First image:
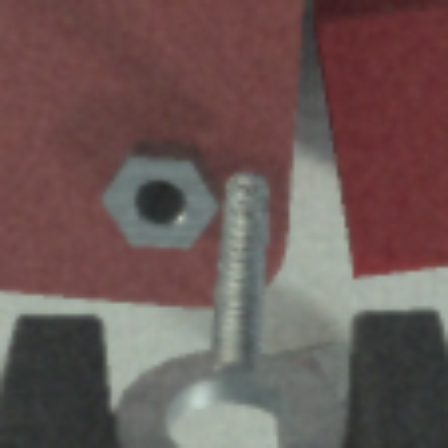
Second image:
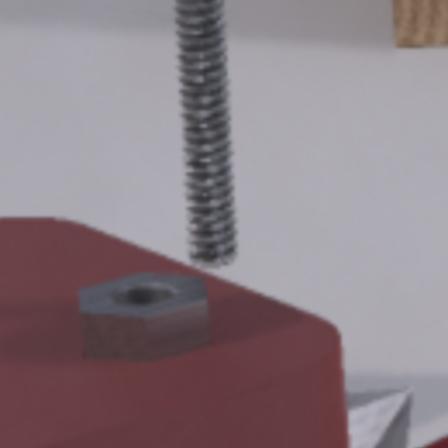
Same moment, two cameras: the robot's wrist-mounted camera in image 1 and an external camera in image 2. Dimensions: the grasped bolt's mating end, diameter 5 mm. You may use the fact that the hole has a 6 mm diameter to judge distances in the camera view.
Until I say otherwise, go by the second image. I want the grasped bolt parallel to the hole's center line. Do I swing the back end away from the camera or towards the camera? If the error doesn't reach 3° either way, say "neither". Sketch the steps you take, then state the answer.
If it were straight, the grasped bolt would be seen about 72° from end-on
It's seen about 72° from end-on
Its back end leans 72 - 72 = 0°
So: neither
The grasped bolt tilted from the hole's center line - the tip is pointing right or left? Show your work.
Tip at (213, 259)
20 mm back along its center line: (202, 62)
If it were straight, that would be at (195, 62)
The difference has a component of 6.8 px right
At about 10.38 px/mm, that's 6.8 / 10.38 = 0.7 mm
Its back end leans asin(0.7 / 20) = 2° that way, so its tip points left
So: Left
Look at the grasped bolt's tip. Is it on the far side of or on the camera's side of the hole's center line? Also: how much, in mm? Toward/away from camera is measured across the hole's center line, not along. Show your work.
The second image: tip at (213, 259), hole at (141, 294)
The first image: tip at (247, 188), hole at (159, 203)
Let g be the gap along the axis, d the offset away from the second image's camera, and s the offset to the right in the second image
s ≈ 7.2 mm
In the second image it looks 2.7 mm out along the axis: 0.95 g + 0.31 d = 2.7
In the first image it looks -4.2 mm out along the axis: 0.52 g - 0.8 d + 0.29 s = -4.2
Solving: g = 0.2 mm, d = 8.0 mm
So: 8.0 mm to the far side
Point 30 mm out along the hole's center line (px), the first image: (121, 359)
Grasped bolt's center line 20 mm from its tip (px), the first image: (240, 288)
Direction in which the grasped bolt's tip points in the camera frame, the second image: [0.05, 0.96, 0.26]
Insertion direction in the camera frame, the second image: [0.08, 0.96, 0.26]
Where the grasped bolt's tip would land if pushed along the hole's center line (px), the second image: (213, 262)
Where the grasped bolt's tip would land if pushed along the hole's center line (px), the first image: (247, 187)
